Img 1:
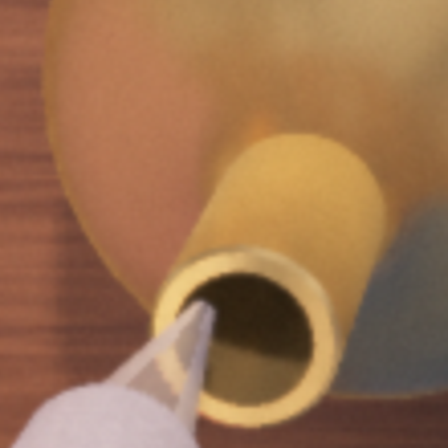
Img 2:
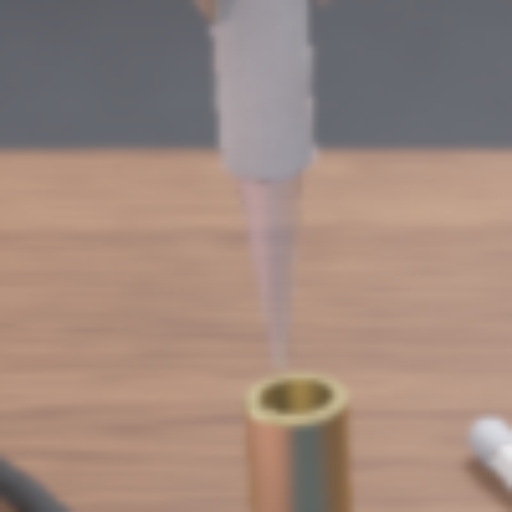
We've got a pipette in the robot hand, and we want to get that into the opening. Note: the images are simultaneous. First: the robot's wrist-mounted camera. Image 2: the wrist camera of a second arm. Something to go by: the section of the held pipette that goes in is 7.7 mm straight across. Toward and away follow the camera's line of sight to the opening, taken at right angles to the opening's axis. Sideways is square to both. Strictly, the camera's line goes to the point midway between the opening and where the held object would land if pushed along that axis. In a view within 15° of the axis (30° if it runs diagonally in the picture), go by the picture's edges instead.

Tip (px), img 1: (201,313)
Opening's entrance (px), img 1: (243,339)
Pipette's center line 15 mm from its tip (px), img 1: (151,402)
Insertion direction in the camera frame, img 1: [0.25, -0.21, 0.95]
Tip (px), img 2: (280,366)
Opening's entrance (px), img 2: (296,396)
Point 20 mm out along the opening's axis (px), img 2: (289,238)
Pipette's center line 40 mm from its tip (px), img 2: (261,39)
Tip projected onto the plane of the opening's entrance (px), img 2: (281,385)
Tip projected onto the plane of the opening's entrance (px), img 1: (208,300)

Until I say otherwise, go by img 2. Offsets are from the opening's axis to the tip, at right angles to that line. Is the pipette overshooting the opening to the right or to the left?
left

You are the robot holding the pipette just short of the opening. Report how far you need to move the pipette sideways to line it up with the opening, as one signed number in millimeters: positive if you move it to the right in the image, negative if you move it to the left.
+2 mm

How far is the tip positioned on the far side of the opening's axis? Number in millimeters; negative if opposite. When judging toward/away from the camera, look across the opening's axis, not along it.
3

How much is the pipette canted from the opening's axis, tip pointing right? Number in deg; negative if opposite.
0.6

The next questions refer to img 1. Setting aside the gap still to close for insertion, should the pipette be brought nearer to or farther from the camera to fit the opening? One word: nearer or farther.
farther

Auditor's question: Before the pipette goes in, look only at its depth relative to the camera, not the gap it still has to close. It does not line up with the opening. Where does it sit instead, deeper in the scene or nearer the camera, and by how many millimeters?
Nearer the camera, 1 mm

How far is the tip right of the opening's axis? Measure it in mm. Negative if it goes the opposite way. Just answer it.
-3
